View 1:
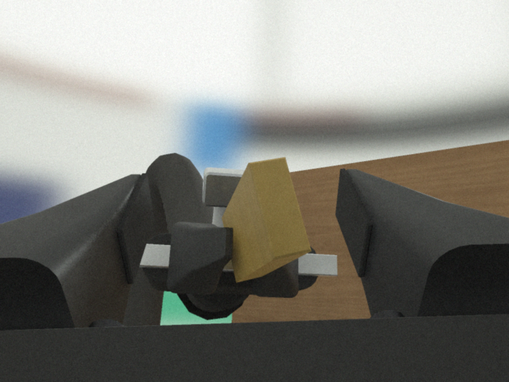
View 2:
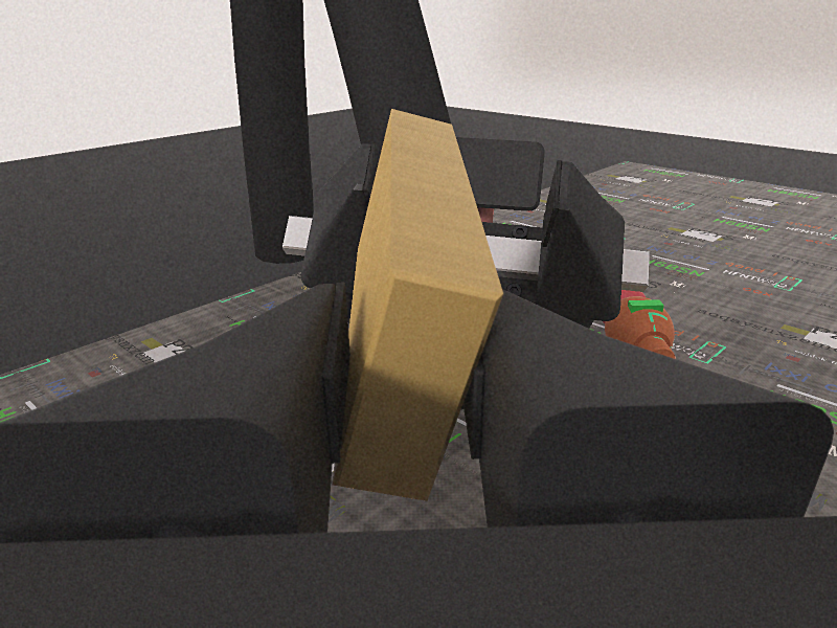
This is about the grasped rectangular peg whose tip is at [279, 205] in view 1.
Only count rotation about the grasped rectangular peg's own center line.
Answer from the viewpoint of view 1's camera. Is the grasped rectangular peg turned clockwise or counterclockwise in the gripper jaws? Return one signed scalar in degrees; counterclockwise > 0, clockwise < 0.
15

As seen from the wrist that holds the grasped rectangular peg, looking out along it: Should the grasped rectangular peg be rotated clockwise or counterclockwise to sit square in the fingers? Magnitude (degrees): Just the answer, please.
Counterclockwise, 15°

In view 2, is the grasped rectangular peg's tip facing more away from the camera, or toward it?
Away

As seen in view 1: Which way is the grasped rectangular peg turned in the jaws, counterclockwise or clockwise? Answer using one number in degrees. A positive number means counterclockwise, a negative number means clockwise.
15
